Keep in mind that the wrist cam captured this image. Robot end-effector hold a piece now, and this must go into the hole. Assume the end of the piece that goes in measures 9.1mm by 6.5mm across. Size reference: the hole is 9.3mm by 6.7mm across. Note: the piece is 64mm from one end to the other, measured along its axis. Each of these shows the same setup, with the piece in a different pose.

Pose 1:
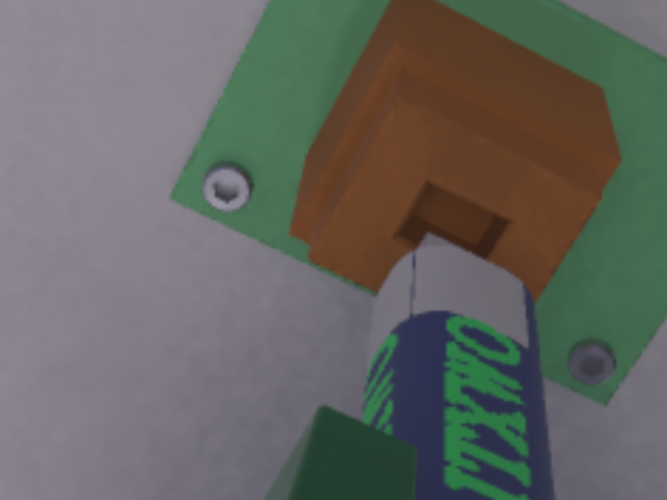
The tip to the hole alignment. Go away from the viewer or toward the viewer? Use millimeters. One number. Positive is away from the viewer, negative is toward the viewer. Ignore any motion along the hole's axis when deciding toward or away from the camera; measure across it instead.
0

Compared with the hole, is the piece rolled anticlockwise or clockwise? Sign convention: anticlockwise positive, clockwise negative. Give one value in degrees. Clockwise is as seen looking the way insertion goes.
0

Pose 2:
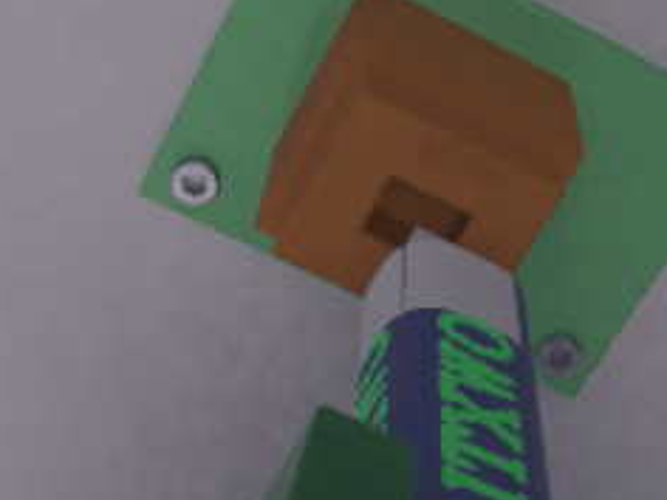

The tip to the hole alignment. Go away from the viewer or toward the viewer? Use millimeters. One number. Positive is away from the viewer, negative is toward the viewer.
1

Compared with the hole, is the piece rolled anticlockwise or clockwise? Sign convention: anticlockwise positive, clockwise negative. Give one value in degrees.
0

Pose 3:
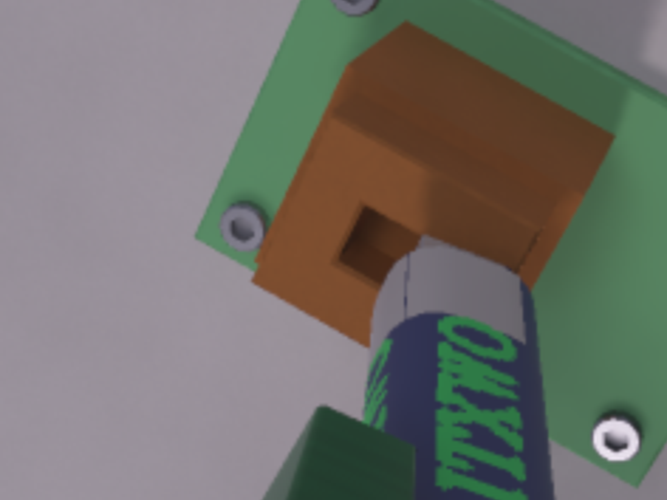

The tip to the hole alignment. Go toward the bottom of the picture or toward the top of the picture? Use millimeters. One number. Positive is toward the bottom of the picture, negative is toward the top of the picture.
-1

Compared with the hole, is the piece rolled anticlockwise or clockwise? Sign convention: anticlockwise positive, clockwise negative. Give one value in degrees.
2
